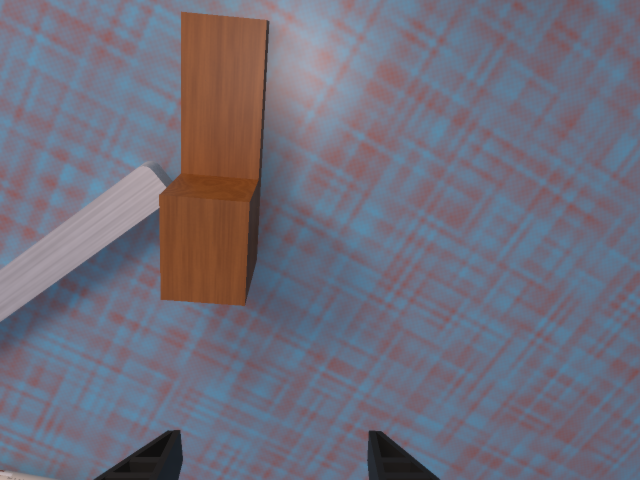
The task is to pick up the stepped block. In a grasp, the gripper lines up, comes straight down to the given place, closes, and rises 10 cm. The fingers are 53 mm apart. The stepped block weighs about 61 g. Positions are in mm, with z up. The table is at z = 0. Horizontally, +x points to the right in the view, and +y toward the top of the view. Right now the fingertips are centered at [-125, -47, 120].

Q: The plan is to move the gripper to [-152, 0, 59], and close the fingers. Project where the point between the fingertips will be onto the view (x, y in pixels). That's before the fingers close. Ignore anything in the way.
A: [206, 221]

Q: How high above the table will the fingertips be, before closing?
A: 59 mm

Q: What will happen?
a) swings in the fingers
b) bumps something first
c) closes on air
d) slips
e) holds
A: c

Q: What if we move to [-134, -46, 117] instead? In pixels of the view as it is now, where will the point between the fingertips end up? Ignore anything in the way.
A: [242, 434]
